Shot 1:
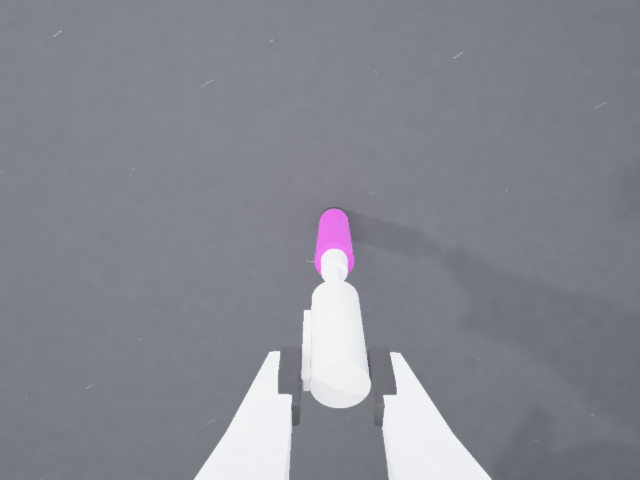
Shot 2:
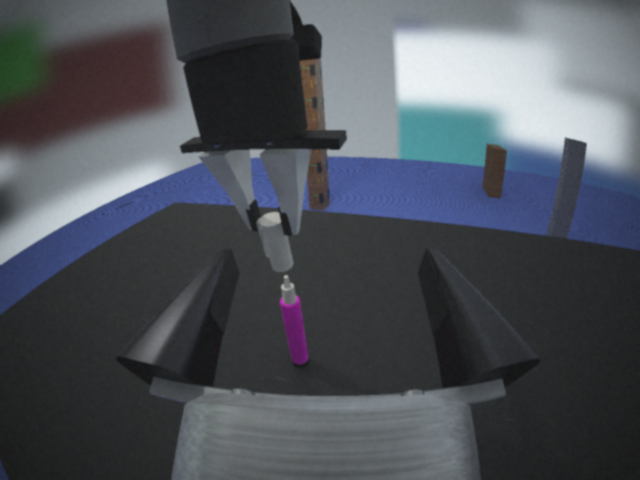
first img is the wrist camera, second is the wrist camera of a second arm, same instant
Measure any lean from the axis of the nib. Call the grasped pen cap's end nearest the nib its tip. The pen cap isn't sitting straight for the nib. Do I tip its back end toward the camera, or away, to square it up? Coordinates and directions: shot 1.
Toward
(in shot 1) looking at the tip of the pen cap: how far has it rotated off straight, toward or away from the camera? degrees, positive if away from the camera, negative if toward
-12°
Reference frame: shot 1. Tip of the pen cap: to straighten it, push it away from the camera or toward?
Away
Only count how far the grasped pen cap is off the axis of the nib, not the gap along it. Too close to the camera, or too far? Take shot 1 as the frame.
Too far.
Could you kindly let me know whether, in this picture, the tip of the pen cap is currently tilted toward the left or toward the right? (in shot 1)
The tip is tilted toward the left.
